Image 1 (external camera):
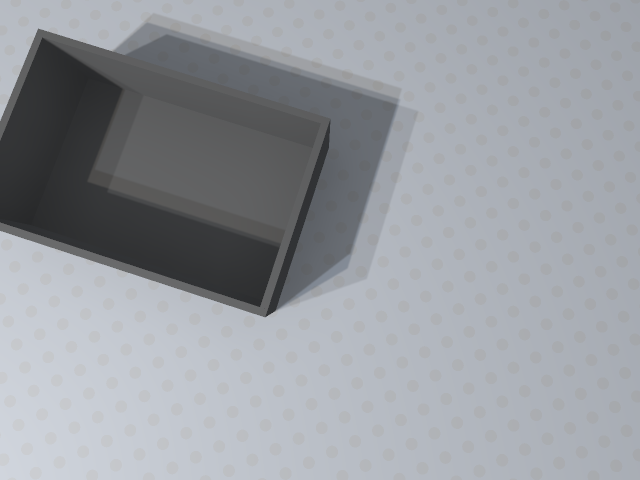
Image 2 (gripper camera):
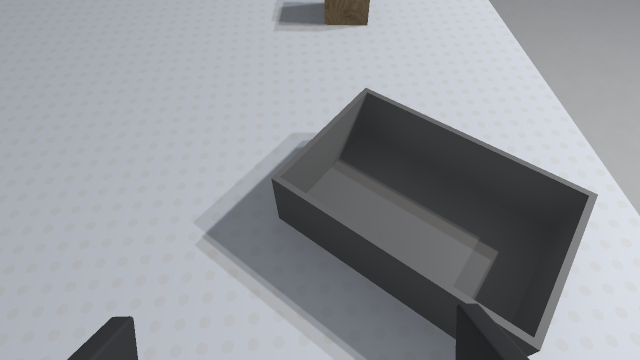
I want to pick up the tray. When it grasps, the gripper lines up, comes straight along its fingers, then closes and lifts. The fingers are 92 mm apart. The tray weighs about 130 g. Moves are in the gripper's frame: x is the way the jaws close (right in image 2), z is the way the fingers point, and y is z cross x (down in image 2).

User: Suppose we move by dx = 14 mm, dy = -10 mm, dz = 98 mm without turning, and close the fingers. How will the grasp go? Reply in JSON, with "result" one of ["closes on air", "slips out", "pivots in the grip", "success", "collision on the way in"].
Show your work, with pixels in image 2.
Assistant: Open fingertips: (246, 221) and (412, 216)
Their height above the table: 54 mm
Way in: clear.
The fingers overlap it by 2 mm from their tips.
They meet a corner or a slope.
That's too steep for friction to hold.
Answer: {"result": "slips out"}

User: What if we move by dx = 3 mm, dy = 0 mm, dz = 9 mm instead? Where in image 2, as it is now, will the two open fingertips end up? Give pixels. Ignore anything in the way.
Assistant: (159, 330) and (453, 319)

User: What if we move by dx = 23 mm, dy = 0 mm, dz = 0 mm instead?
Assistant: (217, 344) and (534, 332)
